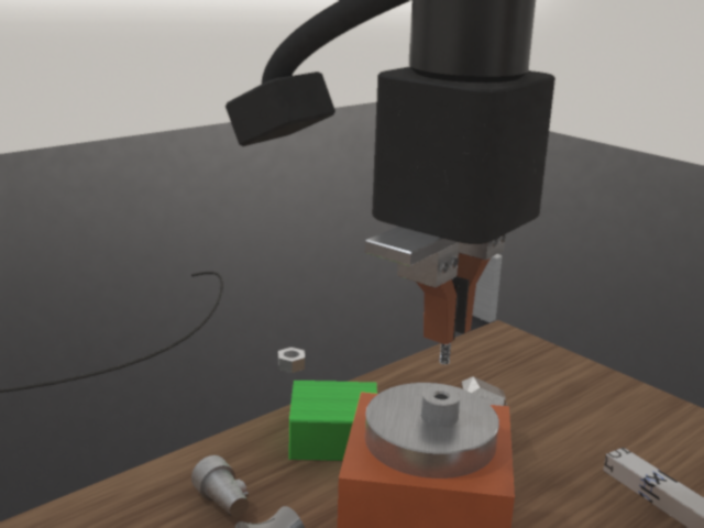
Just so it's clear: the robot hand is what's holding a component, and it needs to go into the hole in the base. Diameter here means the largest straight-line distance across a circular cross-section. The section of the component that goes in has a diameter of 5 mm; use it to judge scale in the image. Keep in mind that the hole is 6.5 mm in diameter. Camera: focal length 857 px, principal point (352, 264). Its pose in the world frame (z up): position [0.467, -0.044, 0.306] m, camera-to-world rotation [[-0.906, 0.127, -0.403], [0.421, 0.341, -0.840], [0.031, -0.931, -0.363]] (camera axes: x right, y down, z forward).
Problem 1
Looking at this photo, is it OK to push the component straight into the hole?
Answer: Yes. It's lined up and straight, so guide it straight in.
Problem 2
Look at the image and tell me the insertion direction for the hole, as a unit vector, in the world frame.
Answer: [0.00, 0.00, -1.00]
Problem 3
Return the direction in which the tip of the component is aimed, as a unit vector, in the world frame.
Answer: [0.00, 0.00, -1.00]
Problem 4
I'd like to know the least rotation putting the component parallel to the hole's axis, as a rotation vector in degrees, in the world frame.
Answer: [0, 0, 0]
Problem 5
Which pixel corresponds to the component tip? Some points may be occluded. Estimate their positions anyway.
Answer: (444, 362)
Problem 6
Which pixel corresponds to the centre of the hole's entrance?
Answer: (441, 395)
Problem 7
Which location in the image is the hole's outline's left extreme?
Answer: (434, 394)
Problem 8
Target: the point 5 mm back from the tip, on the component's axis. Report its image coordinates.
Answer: (445, 353)
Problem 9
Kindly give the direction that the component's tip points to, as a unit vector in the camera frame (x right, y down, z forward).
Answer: [-0.03, 0.93, 0.36]
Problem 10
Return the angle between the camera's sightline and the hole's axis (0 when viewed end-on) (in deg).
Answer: 60.4°
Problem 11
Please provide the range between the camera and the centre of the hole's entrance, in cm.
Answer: 42.5 cm
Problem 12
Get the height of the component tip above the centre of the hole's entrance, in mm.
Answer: 17.9 mm
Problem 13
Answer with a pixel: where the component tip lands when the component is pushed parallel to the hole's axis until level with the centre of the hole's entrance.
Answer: (441, 395)
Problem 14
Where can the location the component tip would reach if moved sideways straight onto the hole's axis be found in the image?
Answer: (443, 362)
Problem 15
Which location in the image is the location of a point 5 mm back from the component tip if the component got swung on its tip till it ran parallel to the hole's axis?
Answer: (445, 353)
